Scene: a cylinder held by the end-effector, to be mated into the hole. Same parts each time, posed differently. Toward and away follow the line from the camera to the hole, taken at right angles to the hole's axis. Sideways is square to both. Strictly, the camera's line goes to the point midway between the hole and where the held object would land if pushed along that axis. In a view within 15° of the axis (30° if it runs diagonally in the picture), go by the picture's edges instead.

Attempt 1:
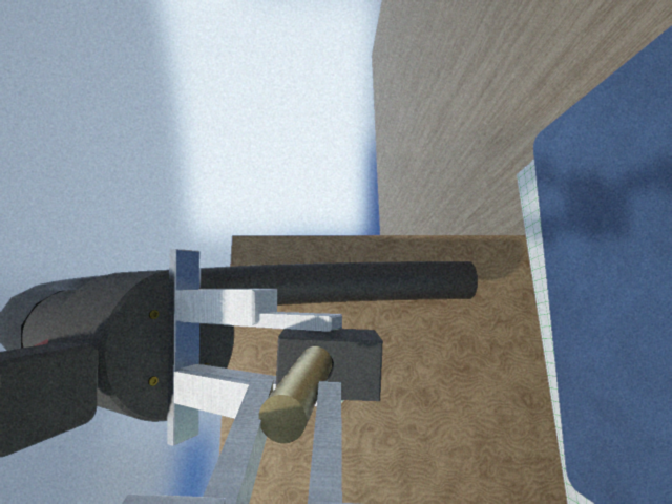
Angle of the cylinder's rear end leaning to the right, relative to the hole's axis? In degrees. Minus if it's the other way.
-8
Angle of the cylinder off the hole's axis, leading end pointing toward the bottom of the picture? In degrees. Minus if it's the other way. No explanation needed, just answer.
-2
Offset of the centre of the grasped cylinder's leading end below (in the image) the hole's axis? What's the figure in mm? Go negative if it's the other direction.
-5

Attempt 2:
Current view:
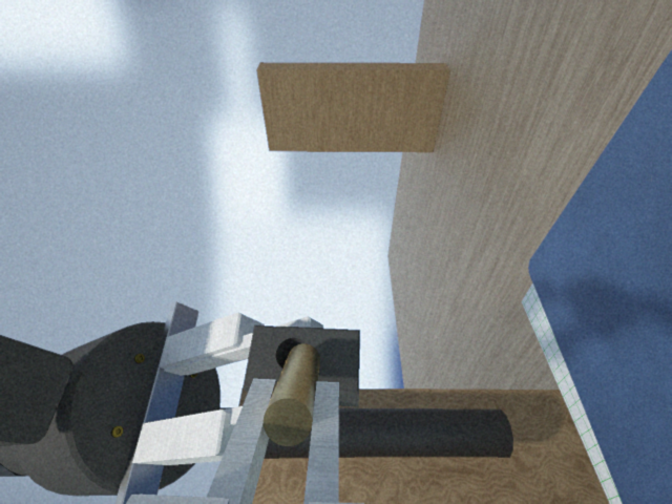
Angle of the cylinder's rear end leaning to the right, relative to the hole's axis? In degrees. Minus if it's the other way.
-13
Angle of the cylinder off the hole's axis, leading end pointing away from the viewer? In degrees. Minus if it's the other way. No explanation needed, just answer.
+32
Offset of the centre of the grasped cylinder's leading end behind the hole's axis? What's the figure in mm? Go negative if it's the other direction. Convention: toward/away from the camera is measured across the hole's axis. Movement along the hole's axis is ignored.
-5

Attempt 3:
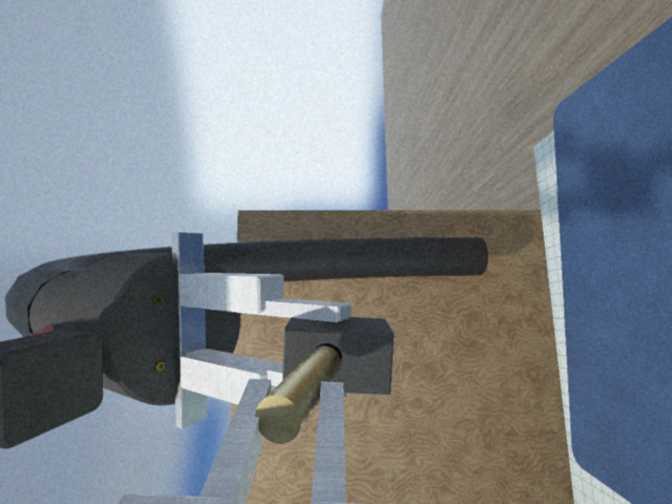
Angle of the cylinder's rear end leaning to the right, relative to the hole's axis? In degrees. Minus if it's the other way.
-13
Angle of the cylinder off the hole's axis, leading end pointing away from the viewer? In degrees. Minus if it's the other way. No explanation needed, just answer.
0
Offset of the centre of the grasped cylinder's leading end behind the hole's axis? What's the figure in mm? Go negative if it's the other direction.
-2

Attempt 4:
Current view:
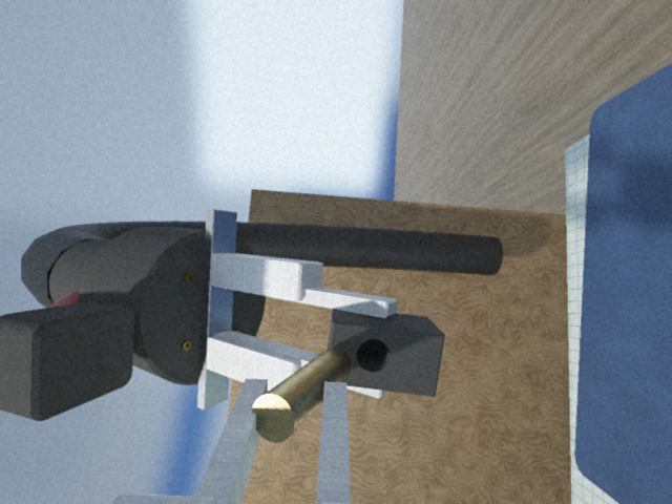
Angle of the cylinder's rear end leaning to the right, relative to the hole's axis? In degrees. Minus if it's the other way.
-19
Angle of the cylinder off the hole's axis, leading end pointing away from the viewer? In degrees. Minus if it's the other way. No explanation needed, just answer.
+6

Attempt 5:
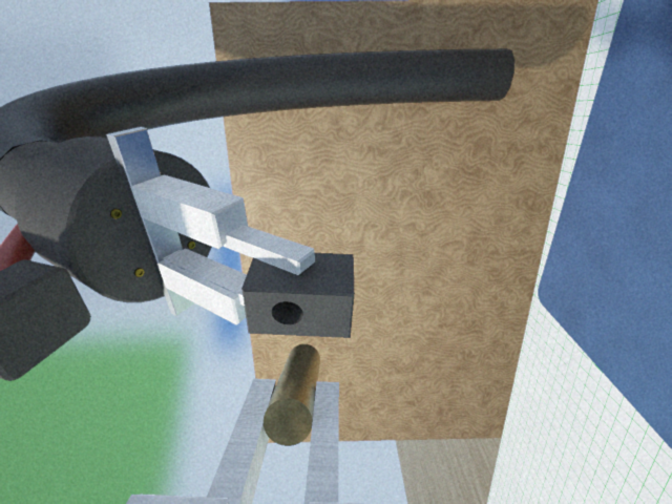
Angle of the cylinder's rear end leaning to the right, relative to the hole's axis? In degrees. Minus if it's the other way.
-4
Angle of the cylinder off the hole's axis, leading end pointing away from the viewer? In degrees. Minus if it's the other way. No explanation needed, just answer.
+32
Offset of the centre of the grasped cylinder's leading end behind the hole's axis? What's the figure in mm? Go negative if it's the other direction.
+5

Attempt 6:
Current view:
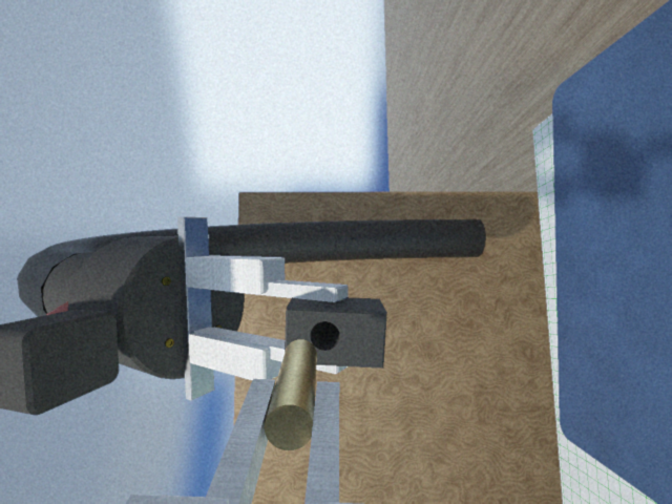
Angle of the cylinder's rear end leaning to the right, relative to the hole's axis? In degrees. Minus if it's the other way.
+2
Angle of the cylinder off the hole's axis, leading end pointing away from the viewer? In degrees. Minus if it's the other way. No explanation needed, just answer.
-1
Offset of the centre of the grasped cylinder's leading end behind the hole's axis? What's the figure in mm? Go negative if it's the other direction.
+2

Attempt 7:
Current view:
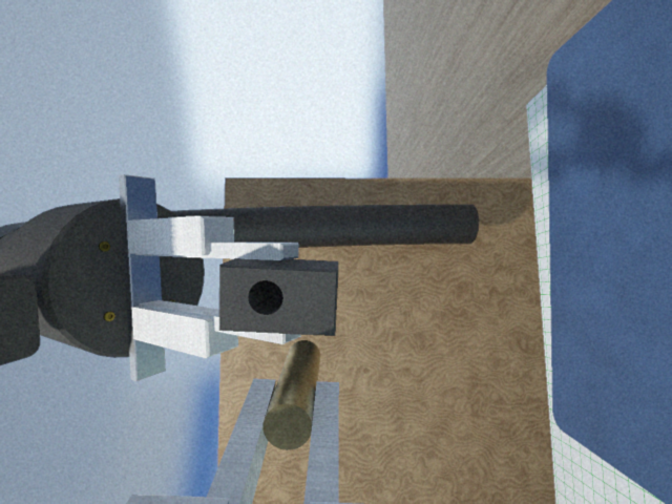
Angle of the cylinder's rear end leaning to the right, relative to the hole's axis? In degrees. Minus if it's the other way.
0
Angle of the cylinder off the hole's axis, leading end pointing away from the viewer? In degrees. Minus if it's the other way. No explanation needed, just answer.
0
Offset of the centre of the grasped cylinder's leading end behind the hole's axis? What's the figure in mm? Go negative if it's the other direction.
+13

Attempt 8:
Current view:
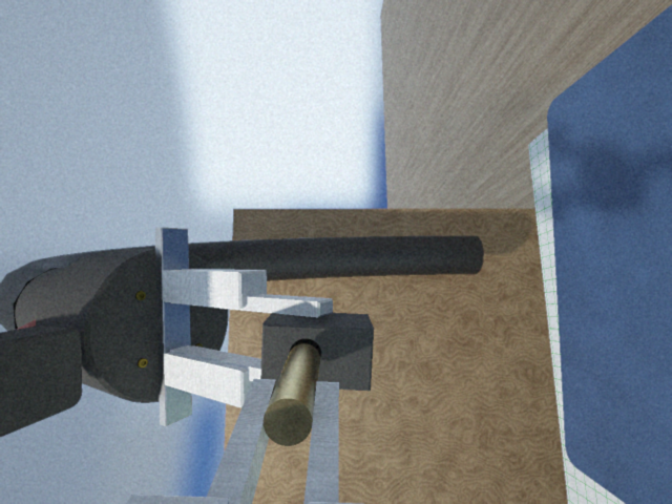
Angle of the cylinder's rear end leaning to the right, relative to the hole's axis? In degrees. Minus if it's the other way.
0
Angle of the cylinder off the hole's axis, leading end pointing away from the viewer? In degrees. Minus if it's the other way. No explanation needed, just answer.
0
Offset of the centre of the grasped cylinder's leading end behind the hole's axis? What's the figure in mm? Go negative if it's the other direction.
0
